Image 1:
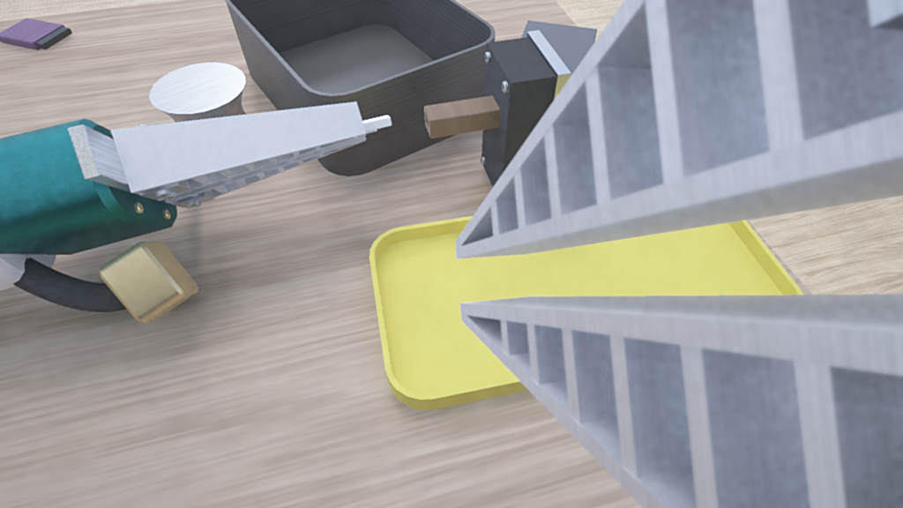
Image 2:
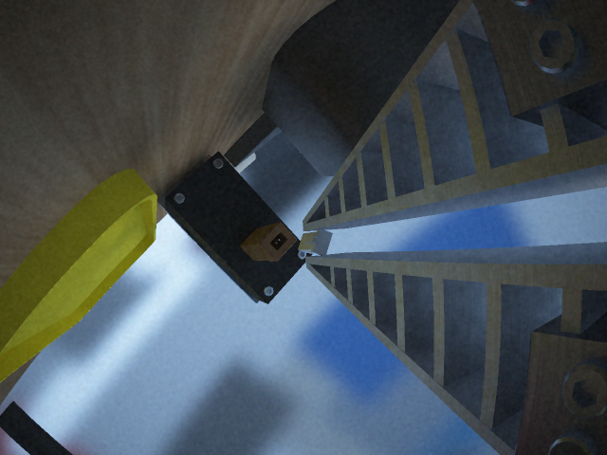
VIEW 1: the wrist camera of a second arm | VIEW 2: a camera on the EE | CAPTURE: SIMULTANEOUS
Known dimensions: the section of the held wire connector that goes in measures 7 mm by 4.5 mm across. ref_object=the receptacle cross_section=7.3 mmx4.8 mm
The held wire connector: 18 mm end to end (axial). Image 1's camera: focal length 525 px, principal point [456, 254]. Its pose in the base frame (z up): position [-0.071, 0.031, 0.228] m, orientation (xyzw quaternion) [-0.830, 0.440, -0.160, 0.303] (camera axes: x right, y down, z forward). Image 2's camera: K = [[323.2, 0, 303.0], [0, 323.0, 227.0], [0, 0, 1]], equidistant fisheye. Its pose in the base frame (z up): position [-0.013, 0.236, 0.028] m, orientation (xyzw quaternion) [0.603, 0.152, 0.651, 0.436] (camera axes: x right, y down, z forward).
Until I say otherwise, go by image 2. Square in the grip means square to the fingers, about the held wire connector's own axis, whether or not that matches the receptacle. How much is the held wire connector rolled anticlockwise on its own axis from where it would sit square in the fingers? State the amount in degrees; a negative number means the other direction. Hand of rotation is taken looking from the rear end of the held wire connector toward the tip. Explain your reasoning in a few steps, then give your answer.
Across its tip, its midline runs from [302, 251] to [307, 234]
Square in the fingers, that would run from [305, 252] to [304, 234]
So it's rolled about 23° clockwise
Final answer: -23
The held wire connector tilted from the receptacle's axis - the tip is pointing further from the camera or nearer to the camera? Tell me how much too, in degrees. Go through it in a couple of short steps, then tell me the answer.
If it were straight, the held wire connector would be seen about 25° from end-on
It's seen about 20° from end-on
Its rear end leans 25 - 20 = 5° nearer to the camera, so its tip points further from the camera
Final answer: 5° further
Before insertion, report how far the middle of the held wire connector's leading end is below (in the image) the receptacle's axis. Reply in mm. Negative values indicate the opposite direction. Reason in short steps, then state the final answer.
Tip at [305, 243], receptacle at [278, 241]
Gap along the axis ≈ 19.6 mm
Pushed straight in, it lands at [287, 245]
Its miss has a component of 4.8 px toward the bottom of the picture
Scale that way ≈ 2.23 px/mm
Offset = 4.8 / 2.23 = 2.2 mm
Final answer: +2.2
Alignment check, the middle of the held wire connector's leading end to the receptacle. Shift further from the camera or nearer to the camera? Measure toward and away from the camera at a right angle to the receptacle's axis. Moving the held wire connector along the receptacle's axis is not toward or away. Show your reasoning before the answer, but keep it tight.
Image 2: tip at [305, 243], receptacle at [278, 241]
Image 1: tip at [389, 120], receptacle at [427, 122]
Let g be the gap along the axis, d the offset away from image 2's camera, and s the offset downward in image 2
s ≈ 2.1 mm
In image 2 it looks 10.2 mm out along the axis: 0.34 g + 0.94 d - 0.02 s = 10.2
In image 1 it looks 19.2 mm out along the axis: 0.99 g + 0.04 d - 0.15 s = 19.2
Solving: g = 19.6 mm, d = 3.8 mm
Final answer: Nearer
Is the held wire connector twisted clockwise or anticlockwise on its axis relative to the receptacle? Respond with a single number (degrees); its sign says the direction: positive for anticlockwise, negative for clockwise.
+26
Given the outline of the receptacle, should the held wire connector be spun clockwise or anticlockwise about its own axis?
Clockwise
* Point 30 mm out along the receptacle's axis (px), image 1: [371, 131]
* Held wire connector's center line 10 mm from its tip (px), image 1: [371, 124]
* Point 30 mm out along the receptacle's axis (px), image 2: [307, 237]
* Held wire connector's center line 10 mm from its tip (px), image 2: [314, 242]
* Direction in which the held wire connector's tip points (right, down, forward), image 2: [-0.34, 0.06, 0.94]
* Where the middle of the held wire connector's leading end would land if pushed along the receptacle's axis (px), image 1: [426, 114]
